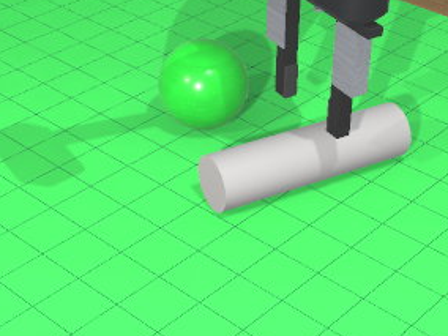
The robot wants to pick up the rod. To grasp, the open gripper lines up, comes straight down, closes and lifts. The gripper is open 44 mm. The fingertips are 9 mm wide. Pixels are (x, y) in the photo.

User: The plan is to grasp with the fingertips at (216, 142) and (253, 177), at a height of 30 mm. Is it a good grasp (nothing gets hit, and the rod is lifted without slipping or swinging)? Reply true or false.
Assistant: false
